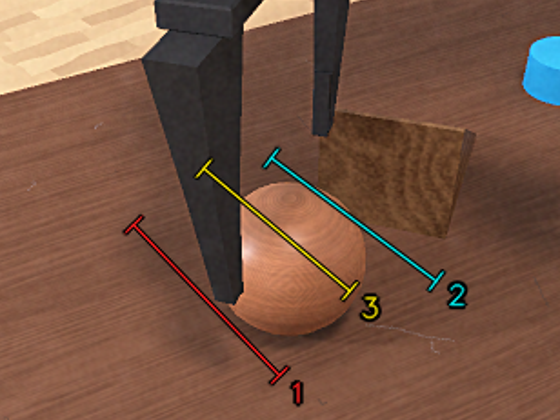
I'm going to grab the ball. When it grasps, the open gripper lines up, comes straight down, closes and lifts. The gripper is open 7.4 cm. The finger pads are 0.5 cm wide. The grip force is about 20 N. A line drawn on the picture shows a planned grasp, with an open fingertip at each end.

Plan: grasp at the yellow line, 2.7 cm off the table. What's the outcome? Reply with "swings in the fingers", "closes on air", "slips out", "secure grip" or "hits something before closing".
secure grip
